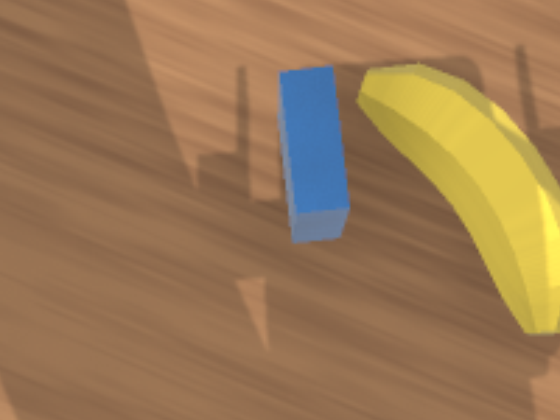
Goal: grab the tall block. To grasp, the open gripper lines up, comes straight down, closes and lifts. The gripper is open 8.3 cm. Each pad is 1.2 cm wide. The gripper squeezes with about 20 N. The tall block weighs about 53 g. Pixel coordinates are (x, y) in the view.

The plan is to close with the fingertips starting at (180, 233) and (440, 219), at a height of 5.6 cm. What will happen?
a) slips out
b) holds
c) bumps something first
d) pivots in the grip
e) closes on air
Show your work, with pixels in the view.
Way in: clear.
The fingers overlap it by 2.3 cm from their tips.
Width at the pads: 1.6 cm
Once gripped, the pads press on it head-on.
Weight: about 53 g
Center of mass: (311, 159), 2.1 cm horizontally from the middle of where it's gripped
The pads can hold that.
Answer: b
